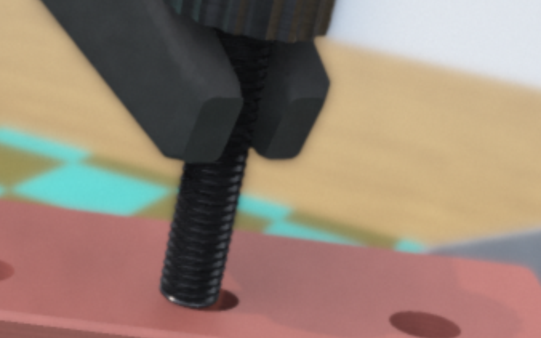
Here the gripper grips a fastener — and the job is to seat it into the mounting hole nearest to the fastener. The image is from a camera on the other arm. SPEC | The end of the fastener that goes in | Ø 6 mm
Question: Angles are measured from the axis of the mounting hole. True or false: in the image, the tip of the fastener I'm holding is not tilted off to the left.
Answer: False
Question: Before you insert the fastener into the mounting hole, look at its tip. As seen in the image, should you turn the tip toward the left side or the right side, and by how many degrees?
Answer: The right side, 5 degrees
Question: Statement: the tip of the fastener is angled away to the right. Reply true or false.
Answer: false
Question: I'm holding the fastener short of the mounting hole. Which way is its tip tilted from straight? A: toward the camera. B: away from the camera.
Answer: B
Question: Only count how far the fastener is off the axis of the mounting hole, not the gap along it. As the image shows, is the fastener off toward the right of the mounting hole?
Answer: No
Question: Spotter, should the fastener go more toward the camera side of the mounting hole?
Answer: No
